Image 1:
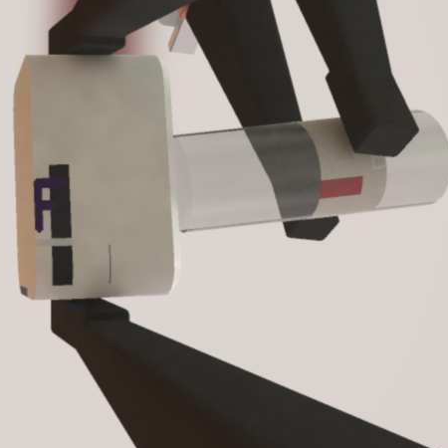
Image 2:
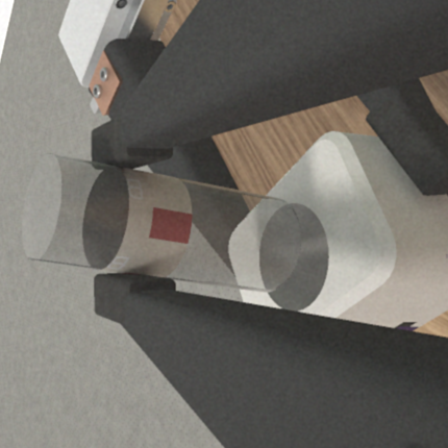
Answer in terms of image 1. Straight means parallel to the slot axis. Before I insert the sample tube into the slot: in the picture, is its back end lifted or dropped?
Lifted
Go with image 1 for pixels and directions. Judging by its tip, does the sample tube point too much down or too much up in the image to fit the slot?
down
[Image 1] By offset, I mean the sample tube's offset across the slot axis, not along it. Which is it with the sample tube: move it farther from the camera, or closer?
Move it farther from the camera, 3.2 mm.
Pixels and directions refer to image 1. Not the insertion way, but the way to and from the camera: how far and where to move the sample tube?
3.2 mm farther from the camera
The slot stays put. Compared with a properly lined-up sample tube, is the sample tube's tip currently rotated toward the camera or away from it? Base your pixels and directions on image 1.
The tip is rotated 3° away from the camera.
